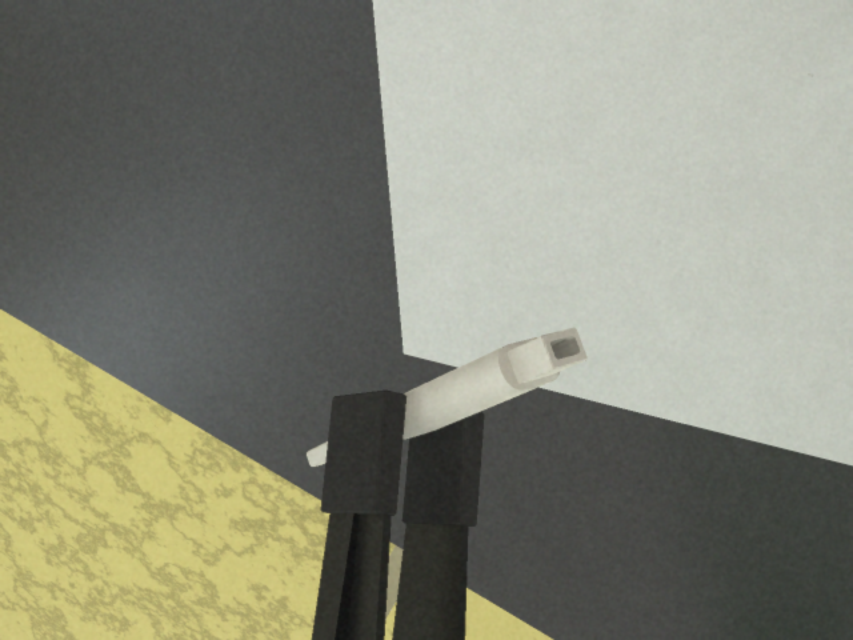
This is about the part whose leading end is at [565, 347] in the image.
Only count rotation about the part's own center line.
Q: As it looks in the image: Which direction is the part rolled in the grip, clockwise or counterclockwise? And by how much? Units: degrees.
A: counterclockwise, 21.3 deg

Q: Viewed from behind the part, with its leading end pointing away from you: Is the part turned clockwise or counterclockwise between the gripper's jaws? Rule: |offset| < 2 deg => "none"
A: clockwise

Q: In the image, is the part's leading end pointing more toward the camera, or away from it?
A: toward
